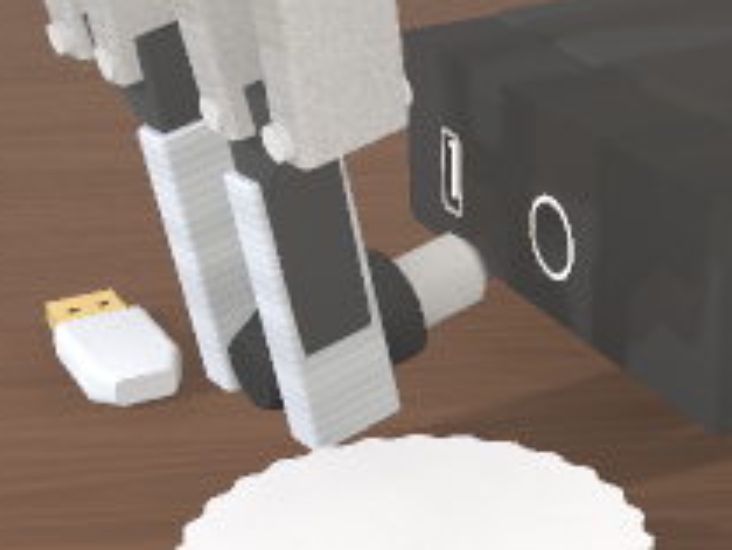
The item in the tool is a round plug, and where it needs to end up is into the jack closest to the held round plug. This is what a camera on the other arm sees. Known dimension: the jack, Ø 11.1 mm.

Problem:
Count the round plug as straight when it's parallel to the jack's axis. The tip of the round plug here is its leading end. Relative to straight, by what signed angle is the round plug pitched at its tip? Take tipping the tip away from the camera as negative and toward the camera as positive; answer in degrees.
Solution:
-3°
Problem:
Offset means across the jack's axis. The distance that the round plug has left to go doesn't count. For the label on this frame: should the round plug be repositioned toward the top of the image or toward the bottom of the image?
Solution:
Top
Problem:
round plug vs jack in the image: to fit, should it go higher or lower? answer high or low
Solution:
high
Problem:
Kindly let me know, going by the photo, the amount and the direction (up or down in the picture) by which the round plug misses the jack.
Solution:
Down, 1.1 mm
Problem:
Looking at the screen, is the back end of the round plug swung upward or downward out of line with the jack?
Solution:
downward
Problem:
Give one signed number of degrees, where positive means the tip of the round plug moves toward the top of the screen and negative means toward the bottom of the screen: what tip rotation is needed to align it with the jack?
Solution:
-13
